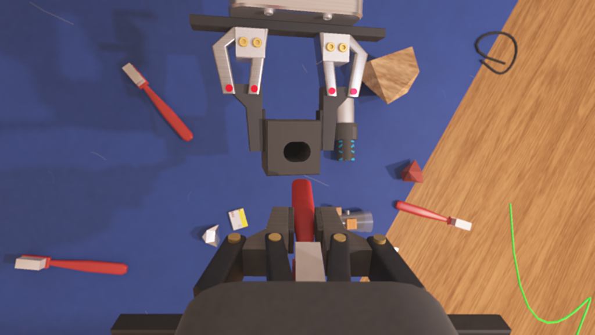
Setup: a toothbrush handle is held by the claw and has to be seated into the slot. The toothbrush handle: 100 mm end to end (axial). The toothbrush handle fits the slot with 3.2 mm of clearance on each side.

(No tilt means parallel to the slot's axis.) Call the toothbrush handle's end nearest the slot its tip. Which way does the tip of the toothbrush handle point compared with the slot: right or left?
Right
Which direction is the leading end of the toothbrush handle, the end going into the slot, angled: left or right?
right
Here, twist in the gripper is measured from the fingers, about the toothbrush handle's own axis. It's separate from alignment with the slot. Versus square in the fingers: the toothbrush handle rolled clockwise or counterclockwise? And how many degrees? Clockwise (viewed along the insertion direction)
0 degrees
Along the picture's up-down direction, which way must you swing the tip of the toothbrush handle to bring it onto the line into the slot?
Downward
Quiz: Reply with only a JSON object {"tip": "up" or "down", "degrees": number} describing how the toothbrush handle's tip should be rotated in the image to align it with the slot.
{"tip": "down", "degrees": 12}
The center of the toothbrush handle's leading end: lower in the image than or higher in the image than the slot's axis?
Lower
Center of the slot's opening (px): (297, 151)
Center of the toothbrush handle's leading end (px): (301, 181)
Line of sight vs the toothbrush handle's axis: 24 degrees
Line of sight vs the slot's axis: 14 degrees
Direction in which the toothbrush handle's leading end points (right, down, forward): [-0.02, -0.37, 0.93]
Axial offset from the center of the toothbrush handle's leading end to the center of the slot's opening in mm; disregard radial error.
Can't tell exactly when looking along the axis: probably 0 to 17 mm. A look from the side would settle it.
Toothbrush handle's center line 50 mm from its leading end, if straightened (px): (324, 205)
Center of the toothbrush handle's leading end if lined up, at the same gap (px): (301, 154)
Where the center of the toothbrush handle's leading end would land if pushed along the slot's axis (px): (297, 177)
